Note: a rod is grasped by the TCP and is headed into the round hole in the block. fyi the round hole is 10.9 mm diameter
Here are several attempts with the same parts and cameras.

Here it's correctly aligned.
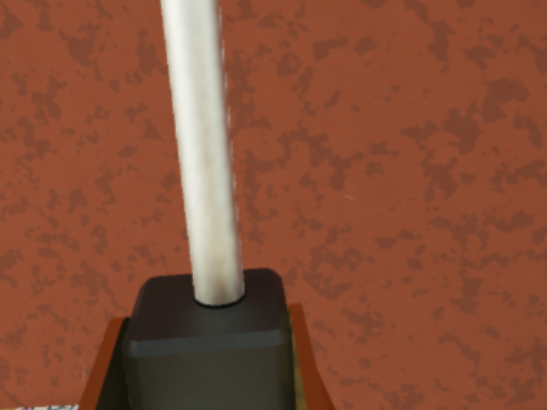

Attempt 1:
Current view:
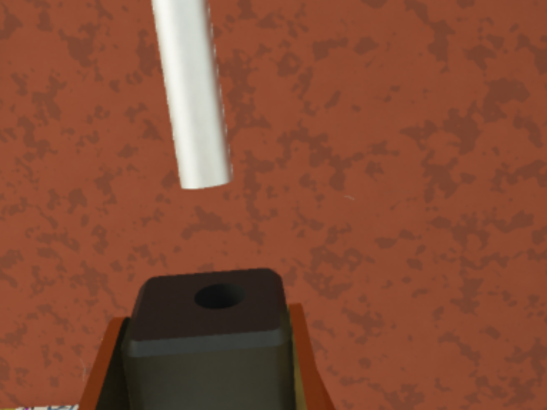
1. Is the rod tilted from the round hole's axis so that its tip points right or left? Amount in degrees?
right, 3 deg
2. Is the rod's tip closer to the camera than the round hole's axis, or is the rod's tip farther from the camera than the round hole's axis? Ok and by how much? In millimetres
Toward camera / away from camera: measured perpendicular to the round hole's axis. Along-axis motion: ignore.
closer, 0.1 mm
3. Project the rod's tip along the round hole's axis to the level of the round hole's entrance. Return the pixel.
[219, 295]

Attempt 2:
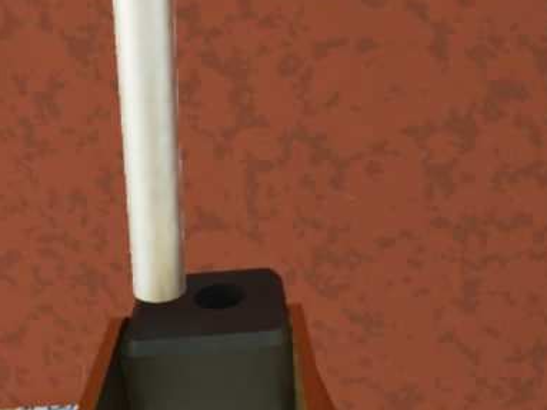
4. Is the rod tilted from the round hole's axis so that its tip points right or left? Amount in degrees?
left, 4 deg
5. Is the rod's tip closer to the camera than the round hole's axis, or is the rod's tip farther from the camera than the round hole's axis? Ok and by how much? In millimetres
closer, 2.7 mm
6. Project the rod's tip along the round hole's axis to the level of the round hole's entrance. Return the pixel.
[163, 310]

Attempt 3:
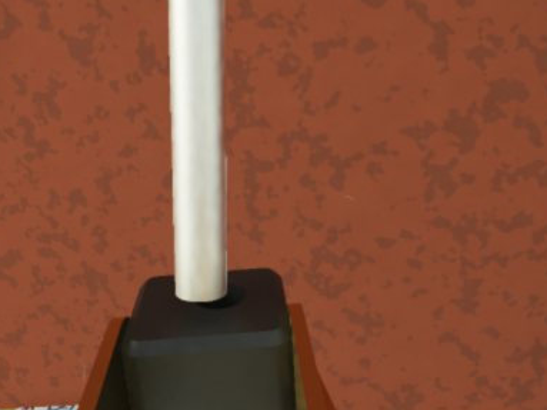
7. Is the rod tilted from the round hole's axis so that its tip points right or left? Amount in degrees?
left, 5 deg
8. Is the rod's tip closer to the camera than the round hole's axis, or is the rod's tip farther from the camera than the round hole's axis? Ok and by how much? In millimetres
closer, 3.2 mm
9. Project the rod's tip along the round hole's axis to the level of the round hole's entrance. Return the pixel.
[202, 305]

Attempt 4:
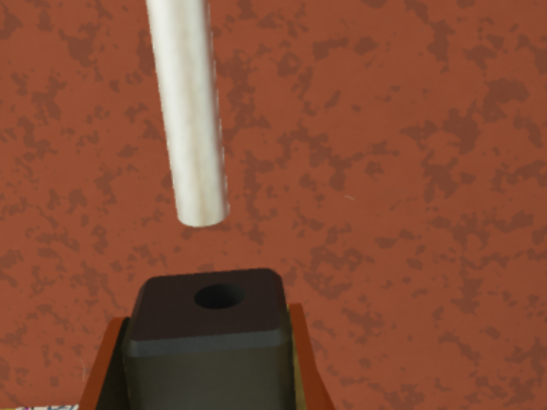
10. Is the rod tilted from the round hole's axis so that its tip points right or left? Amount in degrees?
right, 1 deg
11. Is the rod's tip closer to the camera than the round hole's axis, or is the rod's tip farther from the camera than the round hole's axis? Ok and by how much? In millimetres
farther, 0.9 mm
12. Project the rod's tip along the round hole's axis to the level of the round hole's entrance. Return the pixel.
[212, 294]
